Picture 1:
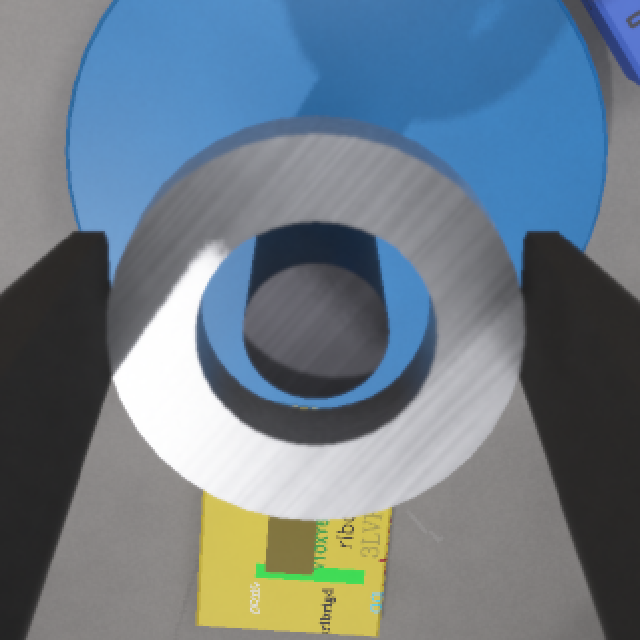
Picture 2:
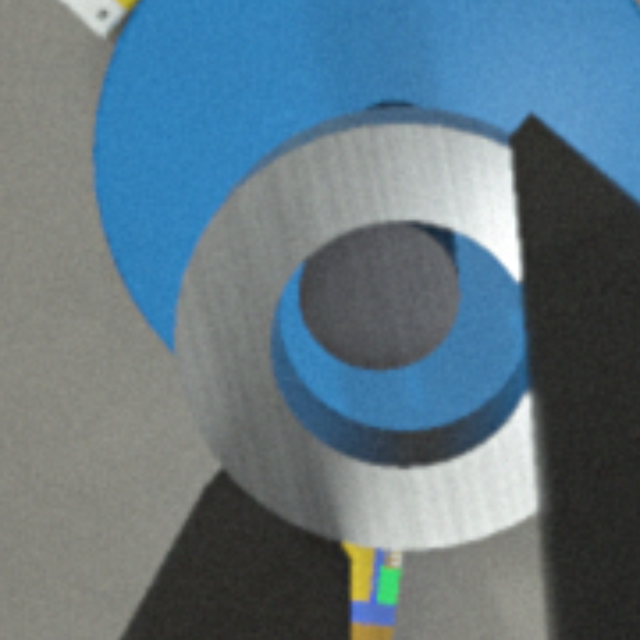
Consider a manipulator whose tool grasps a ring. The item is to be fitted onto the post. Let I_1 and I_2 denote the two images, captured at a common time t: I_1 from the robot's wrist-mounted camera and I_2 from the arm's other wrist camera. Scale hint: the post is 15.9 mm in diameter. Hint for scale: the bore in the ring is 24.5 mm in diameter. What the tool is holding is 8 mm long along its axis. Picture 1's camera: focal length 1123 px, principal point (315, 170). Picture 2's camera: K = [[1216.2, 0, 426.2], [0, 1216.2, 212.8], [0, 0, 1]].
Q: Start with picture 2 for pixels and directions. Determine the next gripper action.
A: It's lined up and straight, so slide it straight on.
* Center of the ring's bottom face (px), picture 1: (315, 305)
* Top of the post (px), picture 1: (316, 332)
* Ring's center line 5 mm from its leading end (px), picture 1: (315, 324)
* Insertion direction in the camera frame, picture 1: [0.00, -0.28, 0.96]
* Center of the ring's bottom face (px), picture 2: (404, 316)
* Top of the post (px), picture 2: (378, 296)
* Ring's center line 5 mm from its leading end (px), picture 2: (404, 335)
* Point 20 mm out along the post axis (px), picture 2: (369, 379)
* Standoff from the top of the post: 0.2 mm
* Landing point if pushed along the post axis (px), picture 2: (404, 315)
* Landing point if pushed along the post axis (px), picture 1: (315, 304)
